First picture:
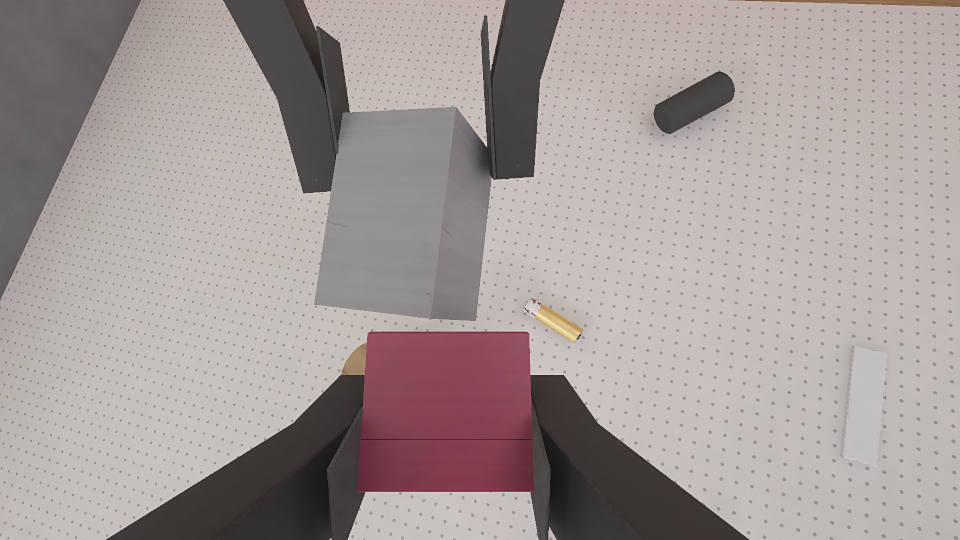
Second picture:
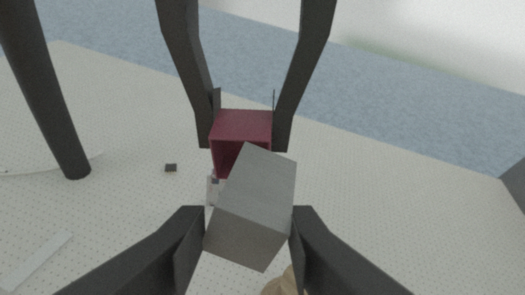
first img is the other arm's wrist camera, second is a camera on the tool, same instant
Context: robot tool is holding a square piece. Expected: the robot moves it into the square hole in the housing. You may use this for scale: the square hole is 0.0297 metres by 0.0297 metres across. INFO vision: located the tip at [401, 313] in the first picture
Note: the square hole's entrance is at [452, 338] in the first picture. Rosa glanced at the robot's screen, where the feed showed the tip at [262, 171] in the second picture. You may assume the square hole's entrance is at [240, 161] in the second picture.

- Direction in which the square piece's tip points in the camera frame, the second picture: [0.18, -0.52, 0.83]
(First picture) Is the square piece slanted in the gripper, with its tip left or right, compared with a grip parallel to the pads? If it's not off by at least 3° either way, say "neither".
Left
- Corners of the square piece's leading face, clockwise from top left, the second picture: [245, 141], [297, 162], [277, 198], [230, 179]
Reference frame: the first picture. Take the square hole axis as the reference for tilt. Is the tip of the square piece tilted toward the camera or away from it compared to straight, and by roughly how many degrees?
Away from the camera, 9°
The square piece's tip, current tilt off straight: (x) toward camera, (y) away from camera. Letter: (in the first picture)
y
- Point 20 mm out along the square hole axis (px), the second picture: [234, 190]
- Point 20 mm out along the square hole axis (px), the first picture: [454, 256]
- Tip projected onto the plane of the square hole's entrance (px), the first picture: [400, 338]
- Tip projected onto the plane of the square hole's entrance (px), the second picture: [262, 163]
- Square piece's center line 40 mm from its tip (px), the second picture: [243, 233]
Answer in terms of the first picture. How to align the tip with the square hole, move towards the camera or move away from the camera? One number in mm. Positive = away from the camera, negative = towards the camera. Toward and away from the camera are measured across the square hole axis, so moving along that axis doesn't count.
-2
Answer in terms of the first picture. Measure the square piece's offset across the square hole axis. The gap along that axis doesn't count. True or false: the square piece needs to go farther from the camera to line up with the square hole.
False
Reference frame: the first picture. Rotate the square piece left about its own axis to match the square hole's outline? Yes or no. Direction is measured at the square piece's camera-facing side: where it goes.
No
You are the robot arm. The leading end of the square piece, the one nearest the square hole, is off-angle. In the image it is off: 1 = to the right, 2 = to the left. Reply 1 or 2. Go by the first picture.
2
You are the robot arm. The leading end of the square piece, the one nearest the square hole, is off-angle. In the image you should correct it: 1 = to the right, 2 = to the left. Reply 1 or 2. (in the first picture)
1
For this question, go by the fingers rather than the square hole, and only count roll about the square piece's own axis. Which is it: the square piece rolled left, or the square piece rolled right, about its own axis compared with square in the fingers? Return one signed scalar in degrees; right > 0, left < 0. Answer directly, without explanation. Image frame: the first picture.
-19
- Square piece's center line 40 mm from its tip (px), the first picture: [422, 153]
